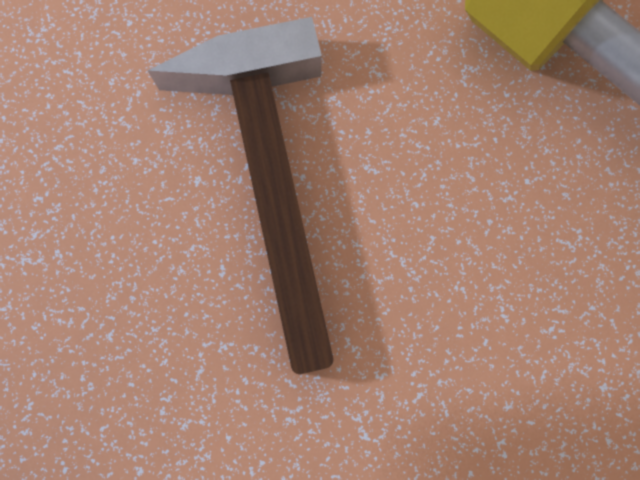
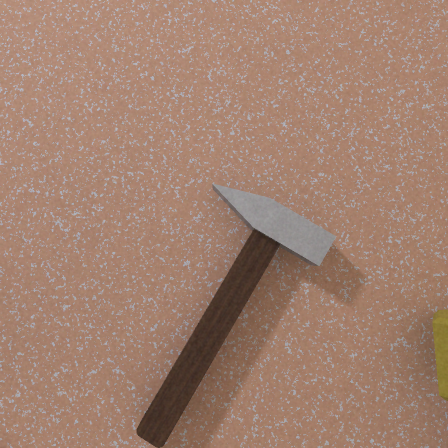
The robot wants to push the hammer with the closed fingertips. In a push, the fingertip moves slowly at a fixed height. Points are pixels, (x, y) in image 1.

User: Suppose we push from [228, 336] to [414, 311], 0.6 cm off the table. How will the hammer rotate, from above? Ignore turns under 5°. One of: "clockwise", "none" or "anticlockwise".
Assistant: anticlockwise
